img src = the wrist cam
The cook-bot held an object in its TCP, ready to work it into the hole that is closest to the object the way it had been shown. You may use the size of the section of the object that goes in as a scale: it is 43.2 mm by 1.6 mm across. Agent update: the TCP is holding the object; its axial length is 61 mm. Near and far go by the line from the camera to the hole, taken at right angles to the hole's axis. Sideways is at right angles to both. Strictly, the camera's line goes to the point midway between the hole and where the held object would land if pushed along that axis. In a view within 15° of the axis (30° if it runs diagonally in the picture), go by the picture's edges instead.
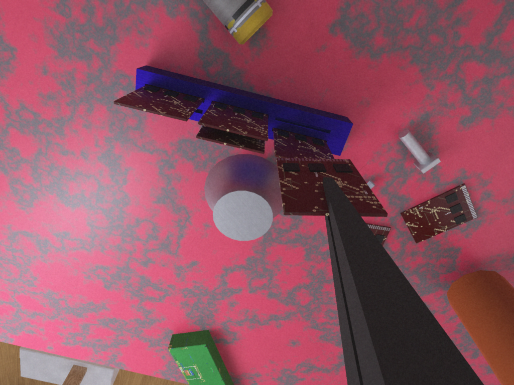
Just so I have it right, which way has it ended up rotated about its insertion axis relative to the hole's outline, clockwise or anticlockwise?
Anticlockwise
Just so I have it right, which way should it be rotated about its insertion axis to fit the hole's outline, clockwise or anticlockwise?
Clockwise
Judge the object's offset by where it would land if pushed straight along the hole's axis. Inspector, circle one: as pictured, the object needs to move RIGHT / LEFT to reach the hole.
Right
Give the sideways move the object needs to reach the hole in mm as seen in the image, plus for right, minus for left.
+1.3 mm
